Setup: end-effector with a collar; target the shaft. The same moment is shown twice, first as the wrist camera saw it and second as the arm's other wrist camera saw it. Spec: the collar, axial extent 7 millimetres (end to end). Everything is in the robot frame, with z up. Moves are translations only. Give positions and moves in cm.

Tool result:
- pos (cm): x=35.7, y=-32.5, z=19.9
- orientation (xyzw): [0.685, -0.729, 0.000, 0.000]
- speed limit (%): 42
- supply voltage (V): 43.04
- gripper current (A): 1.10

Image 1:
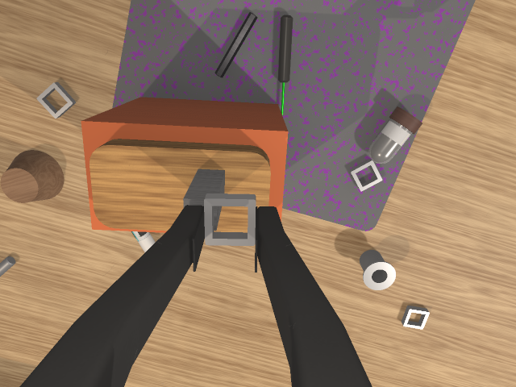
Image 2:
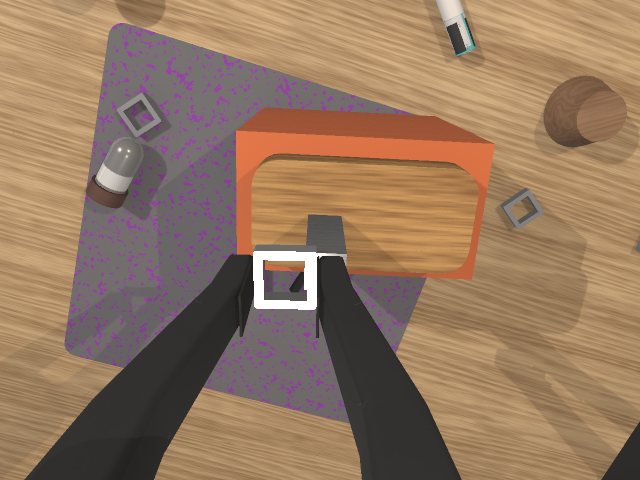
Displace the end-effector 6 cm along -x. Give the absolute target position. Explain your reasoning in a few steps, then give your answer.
Now at x=35.7, y=-32.5, z=19.9
Move by x=-6.0, y=0.0, z=0.0
x: 35.7 - 6.0 = 29.7
y: -32.5 + 0.0 = -32.5
z: 19.9 + 0.0 = 19.9
So: x=29.7, y=-32.5, z=19.9
